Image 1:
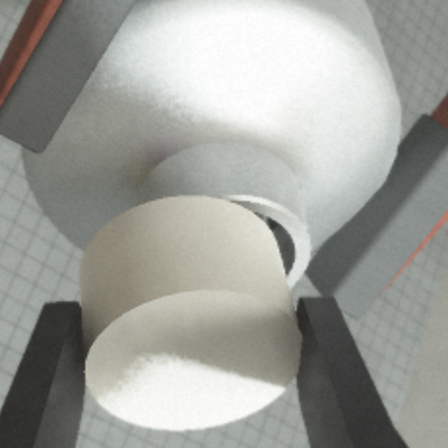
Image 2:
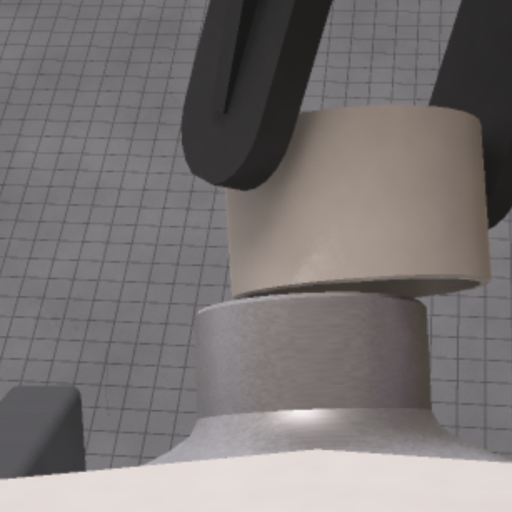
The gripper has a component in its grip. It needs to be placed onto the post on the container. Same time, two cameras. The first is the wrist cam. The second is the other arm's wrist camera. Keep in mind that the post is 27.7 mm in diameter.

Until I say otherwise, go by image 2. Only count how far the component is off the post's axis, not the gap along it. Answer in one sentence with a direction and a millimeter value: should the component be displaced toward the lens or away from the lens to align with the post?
It should be displaced 4.1 mm toward the lens.
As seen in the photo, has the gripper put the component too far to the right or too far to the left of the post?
It has put it too far to the right.
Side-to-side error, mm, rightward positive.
6.3 mm
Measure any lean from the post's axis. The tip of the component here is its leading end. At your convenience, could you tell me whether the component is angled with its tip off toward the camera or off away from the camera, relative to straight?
Away
